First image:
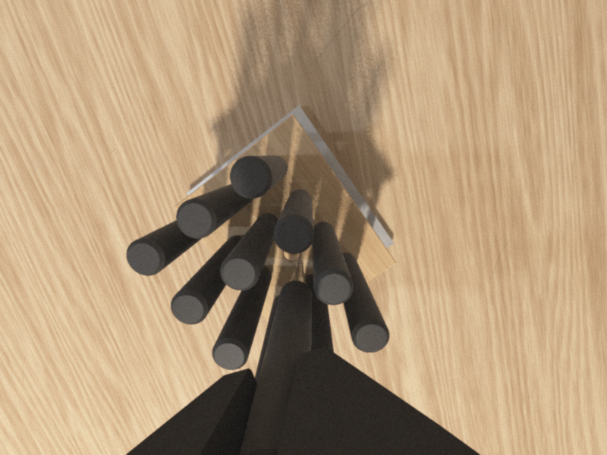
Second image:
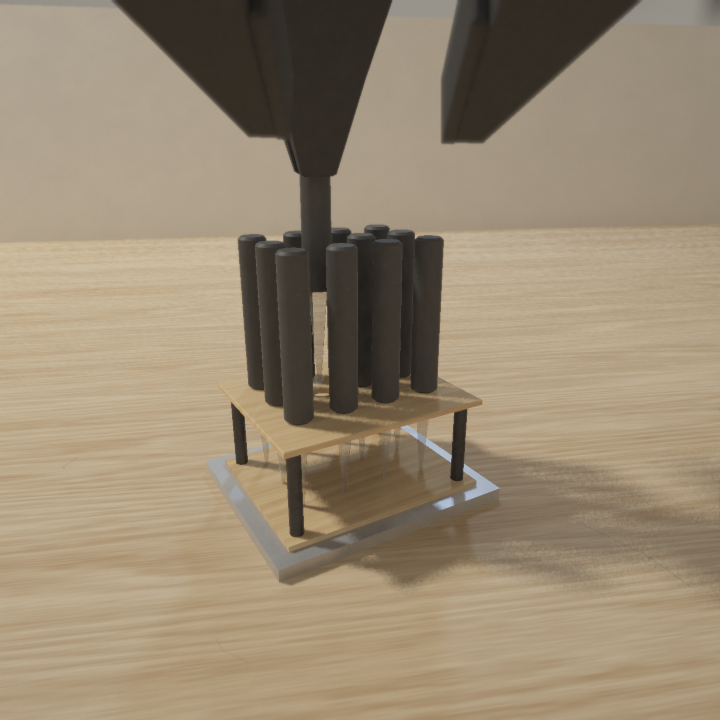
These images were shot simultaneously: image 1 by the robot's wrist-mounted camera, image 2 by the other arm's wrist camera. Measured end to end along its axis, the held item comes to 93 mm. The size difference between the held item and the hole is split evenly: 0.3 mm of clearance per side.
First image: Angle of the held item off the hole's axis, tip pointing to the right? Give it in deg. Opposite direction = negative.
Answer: 1
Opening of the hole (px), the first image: (291, 254)
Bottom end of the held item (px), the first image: (300, 258)
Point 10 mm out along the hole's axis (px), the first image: (290, 261)
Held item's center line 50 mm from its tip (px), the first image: (292, 319)
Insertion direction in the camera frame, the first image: [0.03, -0.23, 0.97]
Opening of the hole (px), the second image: (321, 392)
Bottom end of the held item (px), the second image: (319, 381)
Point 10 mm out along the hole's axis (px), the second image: (321, 367)
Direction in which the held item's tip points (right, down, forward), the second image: [0.00, 0.94, 0.33]
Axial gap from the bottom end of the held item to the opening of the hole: 6 mm
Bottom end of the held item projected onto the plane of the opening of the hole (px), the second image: (320, 396)
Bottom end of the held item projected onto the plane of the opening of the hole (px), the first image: (301, 254)
